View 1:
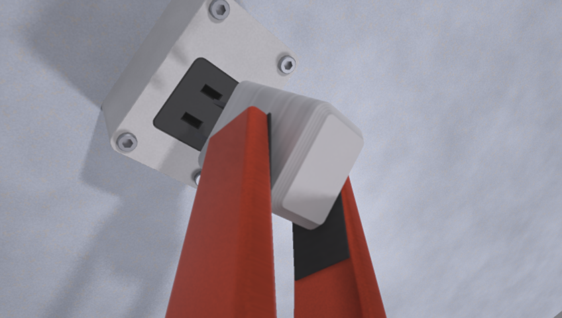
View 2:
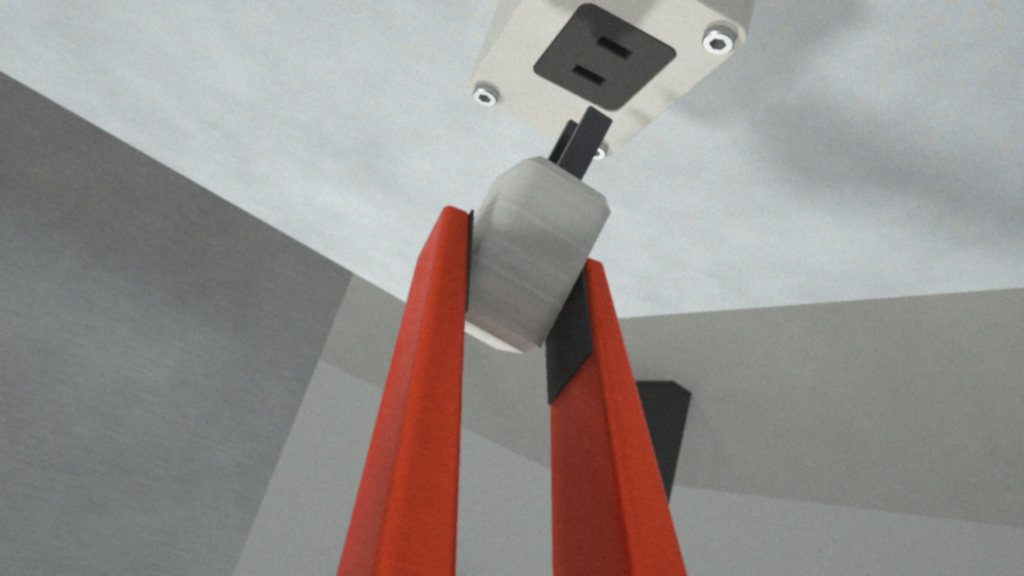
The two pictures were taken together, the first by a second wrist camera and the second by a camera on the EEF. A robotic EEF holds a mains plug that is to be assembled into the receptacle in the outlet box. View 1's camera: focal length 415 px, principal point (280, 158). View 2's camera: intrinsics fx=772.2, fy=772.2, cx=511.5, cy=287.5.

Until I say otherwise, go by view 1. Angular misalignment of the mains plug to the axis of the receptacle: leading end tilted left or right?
left
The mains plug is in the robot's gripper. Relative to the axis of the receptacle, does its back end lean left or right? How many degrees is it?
right, 15°
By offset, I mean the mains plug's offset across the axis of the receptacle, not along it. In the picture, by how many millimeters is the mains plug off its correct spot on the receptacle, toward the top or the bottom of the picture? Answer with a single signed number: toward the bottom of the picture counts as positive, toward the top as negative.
-1 mm
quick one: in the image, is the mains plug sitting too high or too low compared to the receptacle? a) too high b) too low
a
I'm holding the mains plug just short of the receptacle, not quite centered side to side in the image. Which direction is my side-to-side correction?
Rightward.
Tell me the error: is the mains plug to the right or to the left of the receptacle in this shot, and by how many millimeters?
To the left, 1 millimeter
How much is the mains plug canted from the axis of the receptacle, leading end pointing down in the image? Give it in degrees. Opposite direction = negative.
6
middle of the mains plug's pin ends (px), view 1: (210, 121)
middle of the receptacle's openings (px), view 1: (201, 107)
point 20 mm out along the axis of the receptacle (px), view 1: (217, 128)
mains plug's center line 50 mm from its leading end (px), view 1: (310, 165)
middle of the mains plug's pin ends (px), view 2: (590, 119)
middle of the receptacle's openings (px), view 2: (601, 62)
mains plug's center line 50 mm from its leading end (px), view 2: (488, 310)
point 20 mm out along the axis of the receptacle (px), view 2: (580, 131)
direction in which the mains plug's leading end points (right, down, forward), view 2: [0.46, -0.87, 0.16]
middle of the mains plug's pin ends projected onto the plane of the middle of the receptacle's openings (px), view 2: (606, 65)
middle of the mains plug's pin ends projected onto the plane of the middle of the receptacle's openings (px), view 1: (198, 104)
